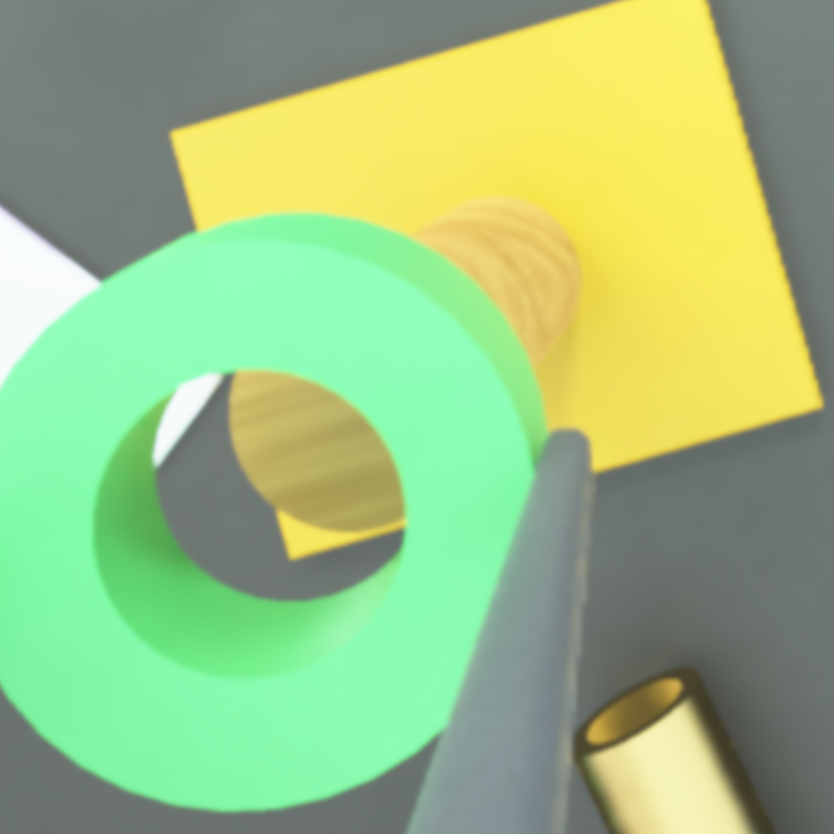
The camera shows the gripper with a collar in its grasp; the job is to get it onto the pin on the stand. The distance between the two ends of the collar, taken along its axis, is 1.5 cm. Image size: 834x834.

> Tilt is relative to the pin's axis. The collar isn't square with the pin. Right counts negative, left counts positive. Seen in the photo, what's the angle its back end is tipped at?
-6°
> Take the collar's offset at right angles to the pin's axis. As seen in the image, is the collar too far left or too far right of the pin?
Too far left
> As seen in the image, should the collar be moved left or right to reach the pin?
Right
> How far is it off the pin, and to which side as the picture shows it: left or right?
0.8 mm to the left
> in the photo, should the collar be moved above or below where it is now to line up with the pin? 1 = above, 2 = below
1
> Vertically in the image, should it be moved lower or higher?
Higher
